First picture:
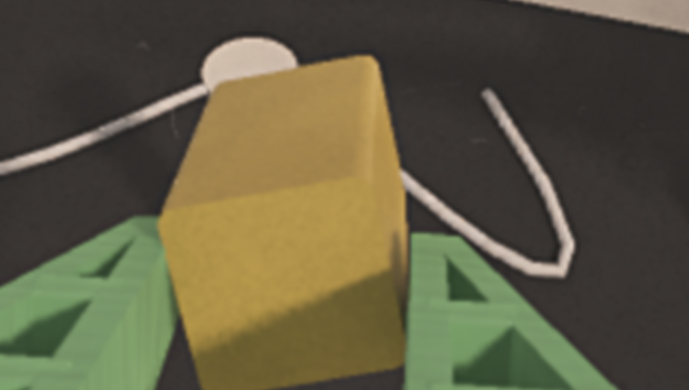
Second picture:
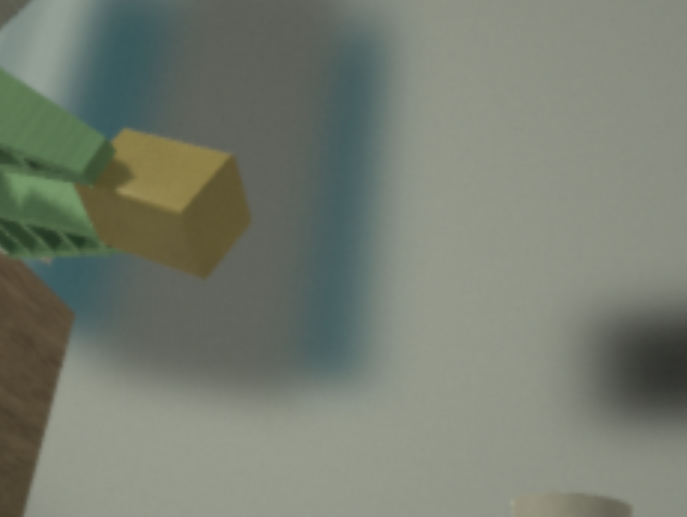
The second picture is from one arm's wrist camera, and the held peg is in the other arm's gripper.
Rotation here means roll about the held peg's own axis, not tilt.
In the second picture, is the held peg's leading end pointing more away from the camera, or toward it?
Toward
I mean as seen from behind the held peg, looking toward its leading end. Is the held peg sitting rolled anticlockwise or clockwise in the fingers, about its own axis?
Anticlockwise
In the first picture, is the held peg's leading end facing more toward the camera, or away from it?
Away
